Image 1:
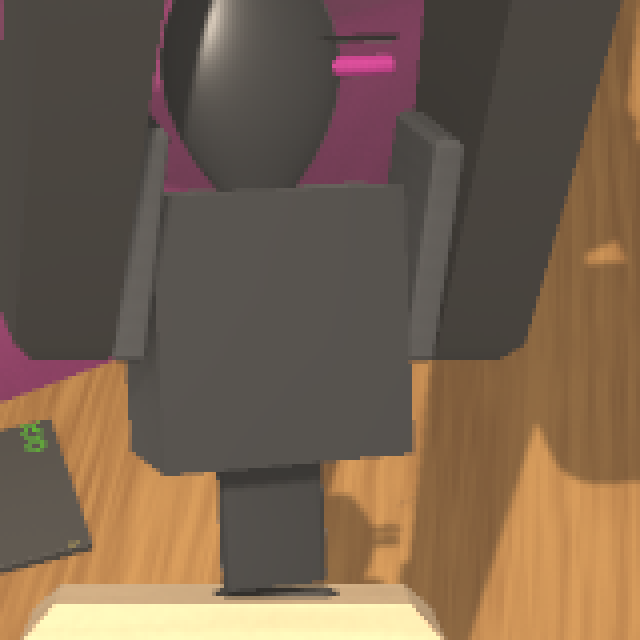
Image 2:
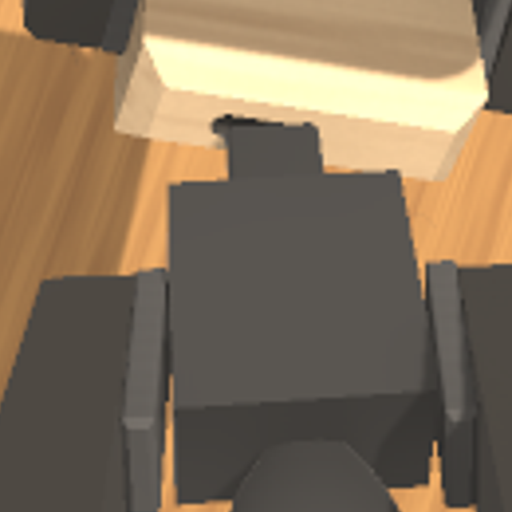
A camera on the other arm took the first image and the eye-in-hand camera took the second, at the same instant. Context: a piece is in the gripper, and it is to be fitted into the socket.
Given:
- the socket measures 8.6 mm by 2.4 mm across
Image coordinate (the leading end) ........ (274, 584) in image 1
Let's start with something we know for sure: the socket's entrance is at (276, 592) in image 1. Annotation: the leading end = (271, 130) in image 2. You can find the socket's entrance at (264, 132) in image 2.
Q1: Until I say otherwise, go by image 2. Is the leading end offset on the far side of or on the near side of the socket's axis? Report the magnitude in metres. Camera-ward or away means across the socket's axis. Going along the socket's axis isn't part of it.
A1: Near side, 0.0012 m
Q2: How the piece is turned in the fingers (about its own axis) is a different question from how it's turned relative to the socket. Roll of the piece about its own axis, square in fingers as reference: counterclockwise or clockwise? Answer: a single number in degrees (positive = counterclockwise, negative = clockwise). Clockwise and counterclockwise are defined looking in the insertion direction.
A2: -2.8
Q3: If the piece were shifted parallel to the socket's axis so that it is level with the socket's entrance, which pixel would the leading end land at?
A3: (271, 121)
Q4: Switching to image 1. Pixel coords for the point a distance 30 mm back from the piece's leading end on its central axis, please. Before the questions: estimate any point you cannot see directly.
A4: (255, 152)
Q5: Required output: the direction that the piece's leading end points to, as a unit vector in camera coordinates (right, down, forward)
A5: [0.05, 1.00, -0.06]
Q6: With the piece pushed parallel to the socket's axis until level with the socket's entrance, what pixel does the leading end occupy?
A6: (274, 597)
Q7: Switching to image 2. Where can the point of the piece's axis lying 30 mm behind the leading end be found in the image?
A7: (309, 485)
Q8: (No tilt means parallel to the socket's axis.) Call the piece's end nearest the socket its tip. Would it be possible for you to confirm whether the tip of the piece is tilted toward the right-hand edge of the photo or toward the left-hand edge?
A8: It is tilted toward the left-hand edge.
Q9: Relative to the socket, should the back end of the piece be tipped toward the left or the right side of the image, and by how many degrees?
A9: Toward the left side, 2.4 degrees
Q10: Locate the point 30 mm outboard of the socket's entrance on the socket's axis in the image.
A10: (282, 481)
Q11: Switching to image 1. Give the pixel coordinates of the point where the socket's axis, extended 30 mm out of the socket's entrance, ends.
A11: (276, 163)
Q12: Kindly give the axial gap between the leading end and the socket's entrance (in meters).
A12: 0.0009 m
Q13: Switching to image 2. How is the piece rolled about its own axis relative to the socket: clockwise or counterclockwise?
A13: Counterclockwise
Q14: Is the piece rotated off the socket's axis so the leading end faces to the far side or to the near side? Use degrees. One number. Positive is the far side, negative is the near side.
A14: -0.9
